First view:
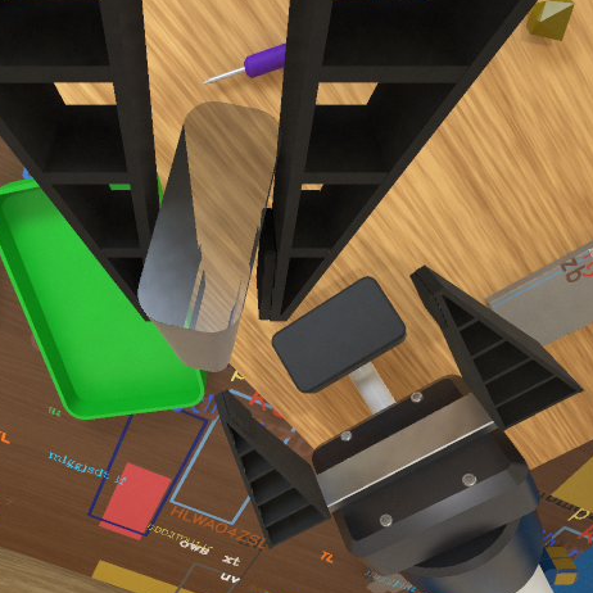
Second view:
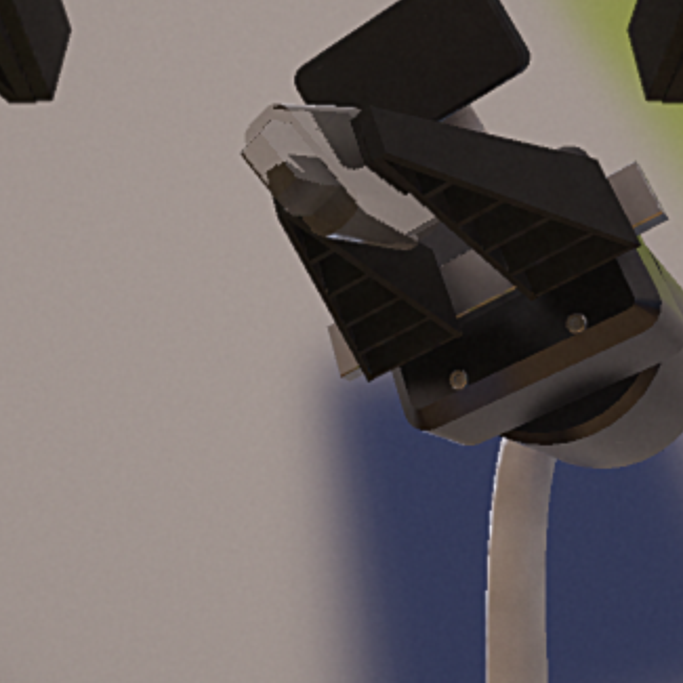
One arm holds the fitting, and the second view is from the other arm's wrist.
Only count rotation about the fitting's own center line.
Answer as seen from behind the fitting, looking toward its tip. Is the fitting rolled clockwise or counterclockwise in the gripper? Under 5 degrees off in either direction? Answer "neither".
clockwise
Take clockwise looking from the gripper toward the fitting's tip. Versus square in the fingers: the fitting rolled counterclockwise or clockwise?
clockwise
